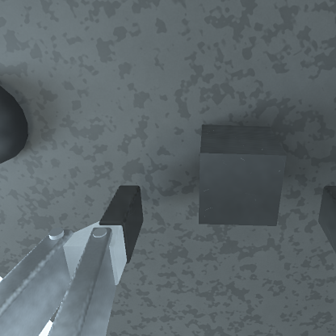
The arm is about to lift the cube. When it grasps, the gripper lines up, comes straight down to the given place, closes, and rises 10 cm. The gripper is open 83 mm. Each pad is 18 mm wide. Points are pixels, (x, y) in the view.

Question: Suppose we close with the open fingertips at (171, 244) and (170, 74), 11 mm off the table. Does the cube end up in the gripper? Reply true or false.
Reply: false
